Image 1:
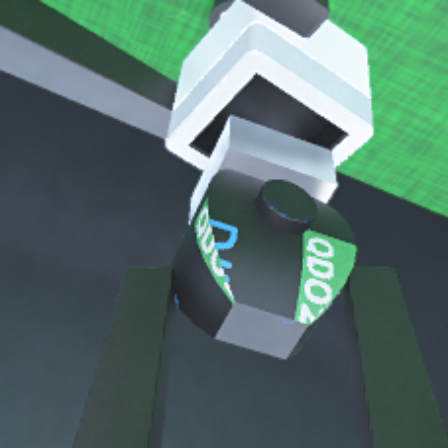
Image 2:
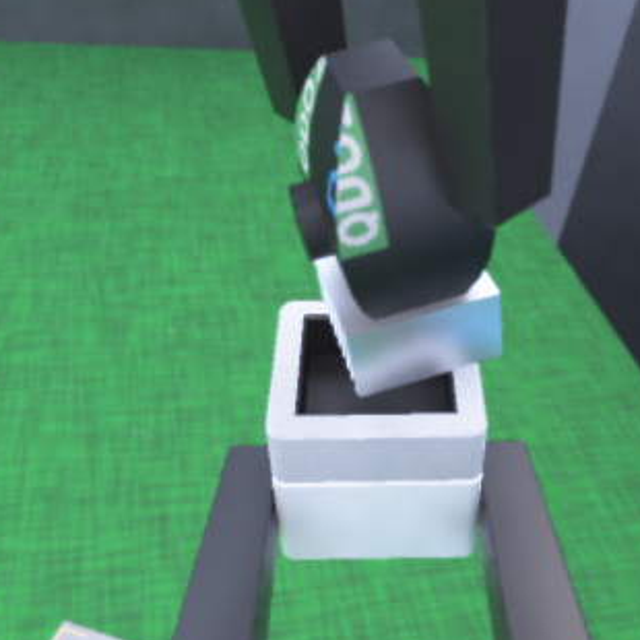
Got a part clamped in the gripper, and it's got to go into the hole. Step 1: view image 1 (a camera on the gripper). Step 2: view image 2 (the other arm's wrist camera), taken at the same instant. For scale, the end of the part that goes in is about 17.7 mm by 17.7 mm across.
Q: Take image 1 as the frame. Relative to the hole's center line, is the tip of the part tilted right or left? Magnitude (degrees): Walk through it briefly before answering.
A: Tip at (260,171)
30 mm back along its center line: (261,302)
If it were straight, that would be at (249,318)
The difference has a component of 10.4 px right
At about 7.32 px/mm, that's 10.4 / 7.32 = 1.4 mm
Its back end leans asin(1.4 / 30) = 3° that way, so its tip points left
Answer: 3 degrees left

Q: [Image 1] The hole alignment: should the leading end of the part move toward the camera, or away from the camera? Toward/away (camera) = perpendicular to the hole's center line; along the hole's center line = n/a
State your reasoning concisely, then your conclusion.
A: Image 1: tip at (260,171), hole at (267,140)
Image 2: tip at (409,333), hole at (375,360)
Let g be the gap along the axis, d the offset away from image 1's camera, and s the offset to the right in image 1
s ≈ -0.8 mm
In image 1 it looks 5.3 mm out along the axis: 0.65 g + 0.76 d = 5.3
In image 2 it looks 4.4 mm across the axis (right is positive): 0.82 d - 0.57 s = 4.4
Solving: g = 2.5 mm, d = 4.8 mm
Answer: Toward

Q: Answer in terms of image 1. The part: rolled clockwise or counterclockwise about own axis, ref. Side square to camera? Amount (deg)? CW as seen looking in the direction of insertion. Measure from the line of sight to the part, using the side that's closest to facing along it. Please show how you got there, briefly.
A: Across its tip, its midline runs from (213,155) to (306,187)
Square to the camera, that would run from (209,172) to (311,171)
So it's rolled about 23° clockwise
Answer: 23 degrees clockwise

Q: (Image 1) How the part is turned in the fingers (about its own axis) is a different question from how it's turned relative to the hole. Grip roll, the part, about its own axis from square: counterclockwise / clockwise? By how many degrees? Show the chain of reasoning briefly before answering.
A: Across its tip, its midline runs from (213,155) to (306,187)
Square in the fingers, that would run from (209,172) to (311,171)
So it's rolled about 23° clockwise
Answer: 23 degrees clockwise

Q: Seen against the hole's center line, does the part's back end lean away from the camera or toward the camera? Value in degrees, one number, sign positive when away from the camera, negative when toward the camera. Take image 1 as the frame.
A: -7

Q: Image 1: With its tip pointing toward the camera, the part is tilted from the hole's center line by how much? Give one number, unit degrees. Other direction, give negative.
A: -7

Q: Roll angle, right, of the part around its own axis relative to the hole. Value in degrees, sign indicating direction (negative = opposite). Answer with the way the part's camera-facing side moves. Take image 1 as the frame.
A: -15

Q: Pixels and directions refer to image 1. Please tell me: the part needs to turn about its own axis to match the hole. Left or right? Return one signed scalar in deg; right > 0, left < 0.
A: 15
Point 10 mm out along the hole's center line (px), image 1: (264,181)
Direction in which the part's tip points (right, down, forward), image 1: [0.02, -0.58, 0.82]
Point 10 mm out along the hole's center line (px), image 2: (374,296)
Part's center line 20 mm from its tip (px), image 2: (389,197)
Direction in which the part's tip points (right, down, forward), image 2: [0.14, 0.75, 0.65]
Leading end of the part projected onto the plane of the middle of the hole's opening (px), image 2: (409,349)
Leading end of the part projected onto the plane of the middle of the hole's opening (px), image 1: (261,161)
